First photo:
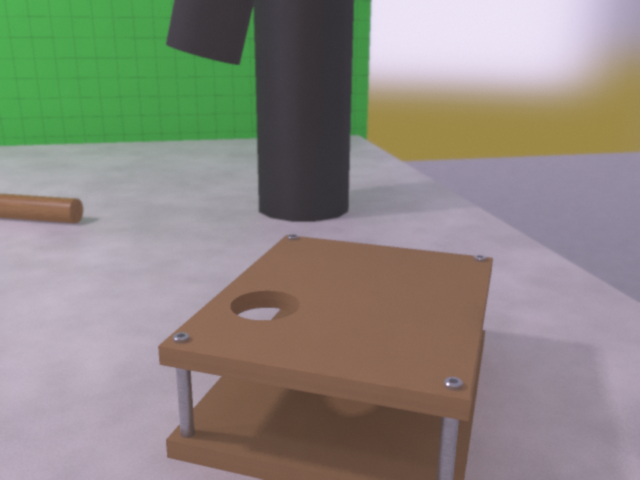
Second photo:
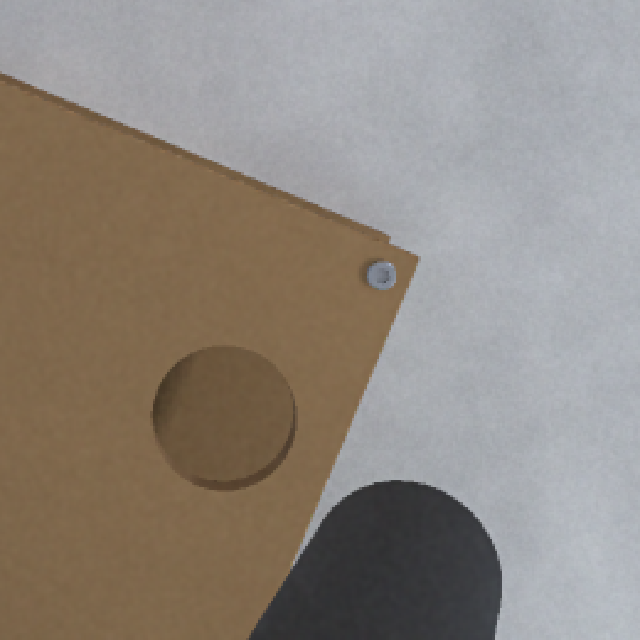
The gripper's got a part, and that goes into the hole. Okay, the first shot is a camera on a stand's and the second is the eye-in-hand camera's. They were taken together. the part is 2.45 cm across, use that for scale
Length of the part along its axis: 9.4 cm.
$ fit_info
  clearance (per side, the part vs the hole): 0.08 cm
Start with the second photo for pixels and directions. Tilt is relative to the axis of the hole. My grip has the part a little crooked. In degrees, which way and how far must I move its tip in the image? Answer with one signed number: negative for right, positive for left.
15°

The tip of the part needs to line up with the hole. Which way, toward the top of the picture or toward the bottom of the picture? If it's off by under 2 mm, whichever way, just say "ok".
ok

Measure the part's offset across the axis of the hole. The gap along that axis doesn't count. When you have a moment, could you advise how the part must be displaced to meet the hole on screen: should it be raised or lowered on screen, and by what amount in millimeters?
Raised, 1.4 mm

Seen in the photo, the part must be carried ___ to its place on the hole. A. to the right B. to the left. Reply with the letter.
B
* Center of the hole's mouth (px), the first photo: (265, 304)
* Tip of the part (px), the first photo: (203, 54)
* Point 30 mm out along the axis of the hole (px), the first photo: (263, 228)
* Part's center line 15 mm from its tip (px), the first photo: (213, 7)
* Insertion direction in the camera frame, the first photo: [-0.01, 0.95, 0.33]
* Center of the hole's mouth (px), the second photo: (224, 418)
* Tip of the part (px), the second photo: (404, 577)
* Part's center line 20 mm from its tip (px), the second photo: (384, 627)
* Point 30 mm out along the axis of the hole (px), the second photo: (232, 456)
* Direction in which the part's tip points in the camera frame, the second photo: [0.26, 0.02, 0.97]
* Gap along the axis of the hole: 90.0 mm
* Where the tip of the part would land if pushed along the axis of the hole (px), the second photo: (328, 426)
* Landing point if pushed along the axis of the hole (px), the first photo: (215, 304)

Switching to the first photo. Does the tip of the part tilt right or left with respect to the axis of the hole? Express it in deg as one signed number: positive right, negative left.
-15

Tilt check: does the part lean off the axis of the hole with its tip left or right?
Left
